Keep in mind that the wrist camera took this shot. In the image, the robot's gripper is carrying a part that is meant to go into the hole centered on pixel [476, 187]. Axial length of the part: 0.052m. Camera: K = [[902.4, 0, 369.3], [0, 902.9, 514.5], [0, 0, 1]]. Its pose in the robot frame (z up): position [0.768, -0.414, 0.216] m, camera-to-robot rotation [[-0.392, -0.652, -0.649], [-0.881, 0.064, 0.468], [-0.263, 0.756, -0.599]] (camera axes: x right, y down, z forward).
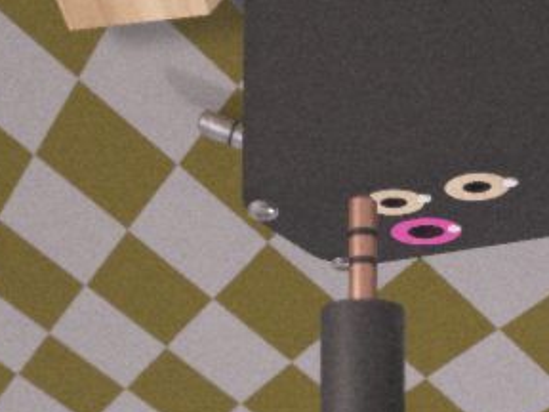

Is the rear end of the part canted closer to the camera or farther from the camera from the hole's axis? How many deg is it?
0°
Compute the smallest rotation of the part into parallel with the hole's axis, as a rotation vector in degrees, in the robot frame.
[0, 0, 0]
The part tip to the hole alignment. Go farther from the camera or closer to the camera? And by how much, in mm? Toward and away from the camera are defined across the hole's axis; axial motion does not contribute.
farther, 19.2 mm
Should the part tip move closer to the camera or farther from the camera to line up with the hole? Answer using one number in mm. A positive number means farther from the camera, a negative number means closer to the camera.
19.2
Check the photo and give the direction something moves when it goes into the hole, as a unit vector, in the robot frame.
[0.61, -0.04, -0.79]
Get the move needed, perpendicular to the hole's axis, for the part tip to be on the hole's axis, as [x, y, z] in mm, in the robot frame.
[-18.9, -5.8, -14.4]
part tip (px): (363, 198)
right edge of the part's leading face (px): (372, 198)
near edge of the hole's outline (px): (477, 180)
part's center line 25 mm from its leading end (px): (362, 399)
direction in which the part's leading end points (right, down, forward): [0.00, -1.00, 0.06]
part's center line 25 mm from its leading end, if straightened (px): (362, 399)
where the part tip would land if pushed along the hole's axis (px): (363, 125)
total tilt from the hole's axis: 0°
